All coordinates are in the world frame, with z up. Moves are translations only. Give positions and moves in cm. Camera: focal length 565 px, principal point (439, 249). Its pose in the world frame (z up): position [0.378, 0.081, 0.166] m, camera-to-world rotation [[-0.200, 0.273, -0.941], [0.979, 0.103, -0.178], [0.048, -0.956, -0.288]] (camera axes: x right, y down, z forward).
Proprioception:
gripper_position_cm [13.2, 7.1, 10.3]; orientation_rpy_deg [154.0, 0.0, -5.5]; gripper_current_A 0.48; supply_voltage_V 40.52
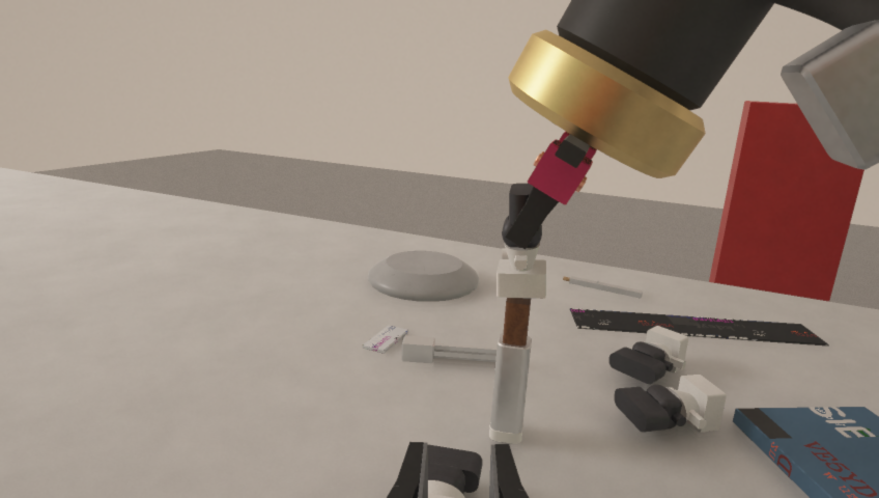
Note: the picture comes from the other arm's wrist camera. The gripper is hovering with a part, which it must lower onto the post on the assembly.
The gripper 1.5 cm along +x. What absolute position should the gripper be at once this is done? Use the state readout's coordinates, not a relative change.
[14.7, 7.1, 10.3]

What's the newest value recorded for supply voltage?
40.52 V
